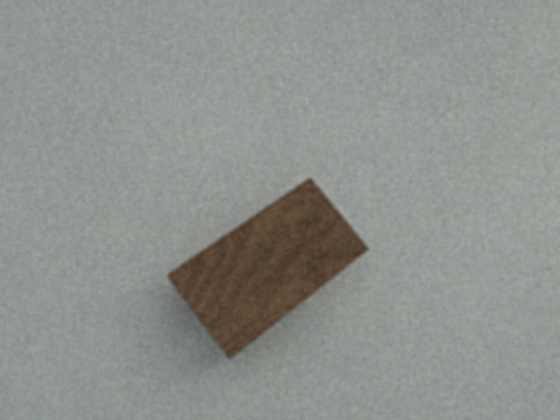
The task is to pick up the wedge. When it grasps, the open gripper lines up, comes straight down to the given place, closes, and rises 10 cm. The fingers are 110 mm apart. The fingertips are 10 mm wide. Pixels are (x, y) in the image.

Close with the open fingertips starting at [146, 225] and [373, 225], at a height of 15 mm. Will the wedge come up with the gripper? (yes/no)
no
